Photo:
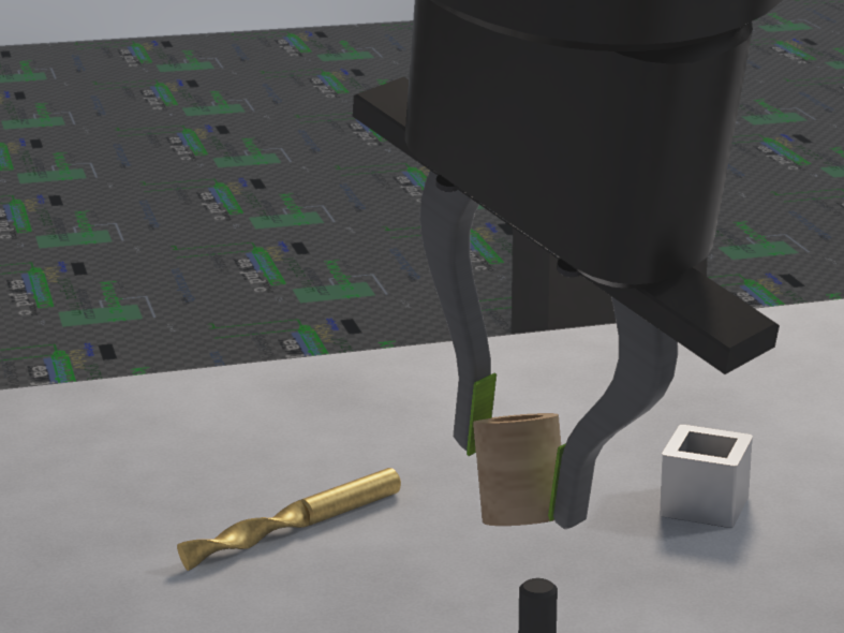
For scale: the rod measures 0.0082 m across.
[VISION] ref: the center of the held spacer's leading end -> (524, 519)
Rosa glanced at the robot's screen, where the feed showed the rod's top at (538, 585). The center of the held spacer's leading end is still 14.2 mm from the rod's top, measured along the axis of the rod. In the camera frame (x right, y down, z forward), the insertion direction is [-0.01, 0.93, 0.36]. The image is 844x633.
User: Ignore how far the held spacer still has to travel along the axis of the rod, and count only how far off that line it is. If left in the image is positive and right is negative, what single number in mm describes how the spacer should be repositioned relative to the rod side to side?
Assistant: -3 mm
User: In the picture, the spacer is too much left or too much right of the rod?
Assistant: Too much left
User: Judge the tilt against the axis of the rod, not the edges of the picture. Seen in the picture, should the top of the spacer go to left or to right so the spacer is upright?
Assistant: right
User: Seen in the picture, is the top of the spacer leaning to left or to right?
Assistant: left
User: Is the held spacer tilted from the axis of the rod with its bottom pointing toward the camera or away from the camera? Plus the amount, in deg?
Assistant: Toward, 20°
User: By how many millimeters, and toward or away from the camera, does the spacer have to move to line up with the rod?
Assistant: 3 mm toward the camera.
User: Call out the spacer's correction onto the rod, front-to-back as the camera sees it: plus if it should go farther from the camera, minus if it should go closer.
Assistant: -3 mm
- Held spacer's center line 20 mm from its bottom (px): (516, 425)
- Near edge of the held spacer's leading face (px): (522, 525)
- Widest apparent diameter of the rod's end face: 30 px
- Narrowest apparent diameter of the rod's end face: 15 px
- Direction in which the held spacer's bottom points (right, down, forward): [0.09, 1.00, 0.02]
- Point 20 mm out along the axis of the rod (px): (540, 500)
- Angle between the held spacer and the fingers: 37°
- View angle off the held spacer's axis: 82°
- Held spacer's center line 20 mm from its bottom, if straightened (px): (526, 433)
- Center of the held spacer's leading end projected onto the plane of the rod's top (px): (523, 578)
